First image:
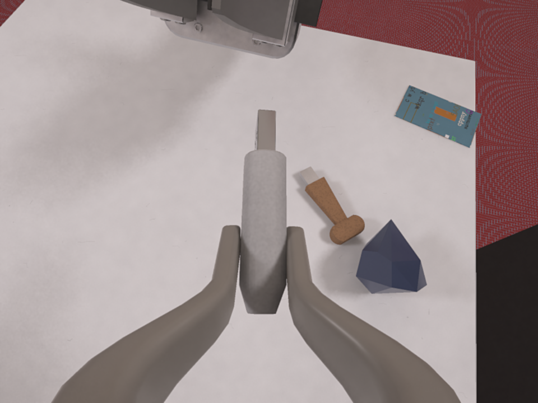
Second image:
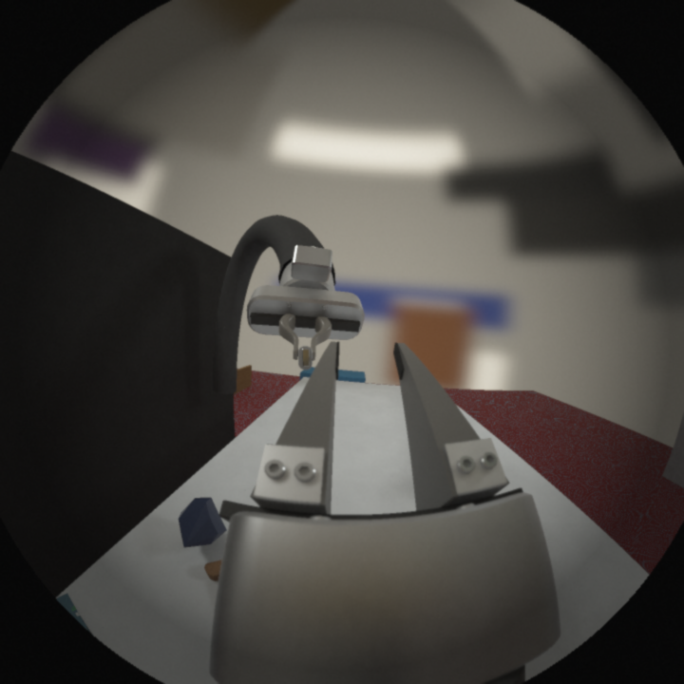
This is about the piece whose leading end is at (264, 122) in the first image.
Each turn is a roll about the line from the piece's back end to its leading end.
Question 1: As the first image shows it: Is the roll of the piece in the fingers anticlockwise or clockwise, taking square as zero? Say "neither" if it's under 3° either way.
clockwise
